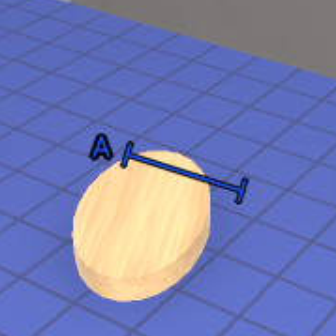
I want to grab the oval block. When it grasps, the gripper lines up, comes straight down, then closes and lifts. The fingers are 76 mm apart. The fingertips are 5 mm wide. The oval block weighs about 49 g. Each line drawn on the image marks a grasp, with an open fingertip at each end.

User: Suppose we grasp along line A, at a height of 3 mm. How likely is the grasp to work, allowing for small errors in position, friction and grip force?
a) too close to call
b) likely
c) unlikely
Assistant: c
